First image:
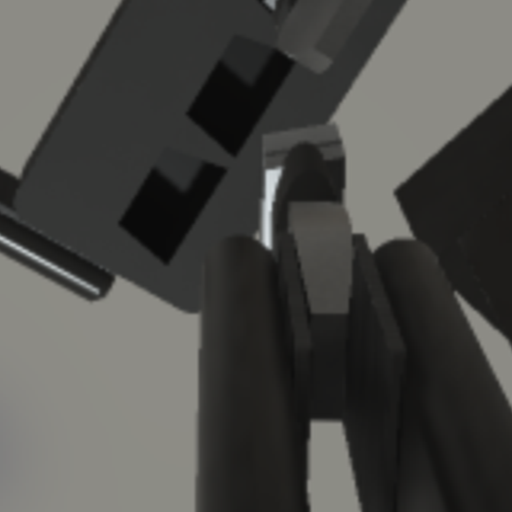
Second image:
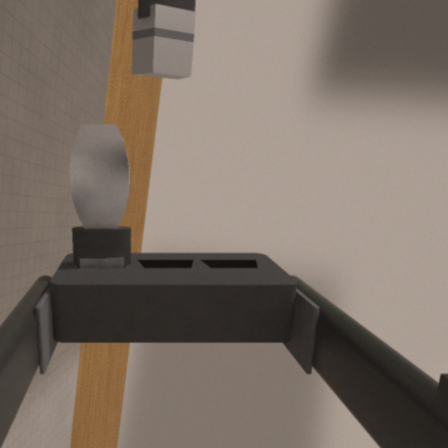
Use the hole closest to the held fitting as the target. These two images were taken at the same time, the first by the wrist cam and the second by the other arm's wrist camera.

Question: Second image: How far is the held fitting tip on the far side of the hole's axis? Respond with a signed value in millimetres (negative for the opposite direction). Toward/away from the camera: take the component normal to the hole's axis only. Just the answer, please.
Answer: +3.6

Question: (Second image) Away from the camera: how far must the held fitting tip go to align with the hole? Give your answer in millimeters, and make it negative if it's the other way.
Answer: -3.6

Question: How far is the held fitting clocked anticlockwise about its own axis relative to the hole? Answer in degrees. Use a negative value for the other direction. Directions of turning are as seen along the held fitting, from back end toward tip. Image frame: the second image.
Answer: +31

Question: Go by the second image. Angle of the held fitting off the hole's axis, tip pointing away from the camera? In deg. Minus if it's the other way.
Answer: +2

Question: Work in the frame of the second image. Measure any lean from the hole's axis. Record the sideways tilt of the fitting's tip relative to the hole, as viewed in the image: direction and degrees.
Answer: Left, 2°

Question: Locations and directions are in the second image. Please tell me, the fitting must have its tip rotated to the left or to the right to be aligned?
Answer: To the right.
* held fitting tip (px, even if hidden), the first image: x=296, y=187
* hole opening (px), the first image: x=238, y=91
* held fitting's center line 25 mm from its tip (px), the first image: x=306, y=246
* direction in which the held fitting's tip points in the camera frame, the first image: [0.01, -0.34, 0.94]
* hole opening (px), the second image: x=166, y=263
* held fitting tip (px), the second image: x=163, y=76
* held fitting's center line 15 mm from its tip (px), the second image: x=166, y=23
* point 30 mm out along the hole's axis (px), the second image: x=168, y=177
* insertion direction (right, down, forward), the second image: [0.00, 0.96, 0.29]
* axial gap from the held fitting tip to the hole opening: 62.0 mm
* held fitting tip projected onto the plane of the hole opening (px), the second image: x=160, y=261
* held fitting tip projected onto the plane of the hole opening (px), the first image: x=262, y=93

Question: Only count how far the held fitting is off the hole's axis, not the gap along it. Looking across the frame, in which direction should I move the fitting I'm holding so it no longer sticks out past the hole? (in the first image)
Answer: To the left.

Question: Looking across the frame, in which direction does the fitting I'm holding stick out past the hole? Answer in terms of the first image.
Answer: To the right.
